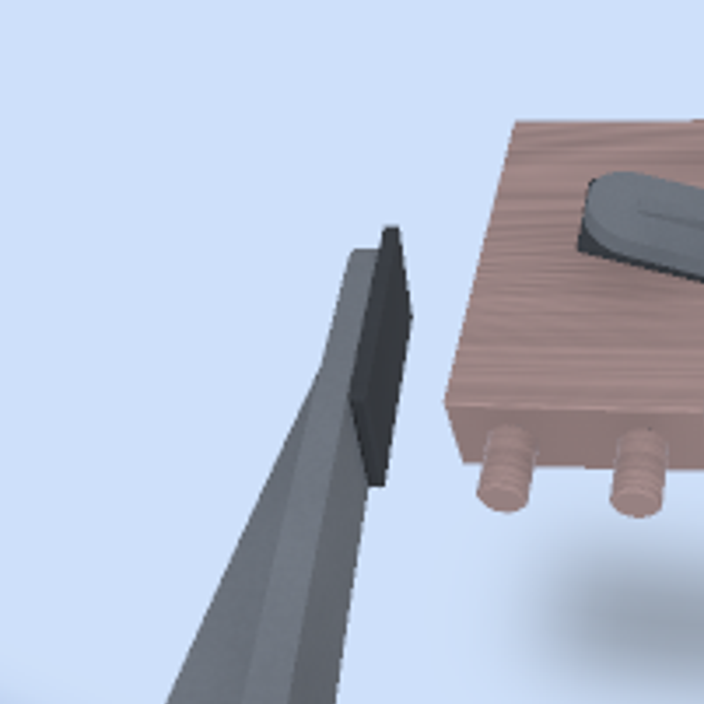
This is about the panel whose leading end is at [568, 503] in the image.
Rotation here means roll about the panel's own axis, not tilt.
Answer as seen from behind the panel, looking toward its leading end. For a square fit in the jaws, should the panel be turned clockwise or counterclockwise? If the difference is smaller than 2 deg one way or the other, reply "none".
counterclockwise
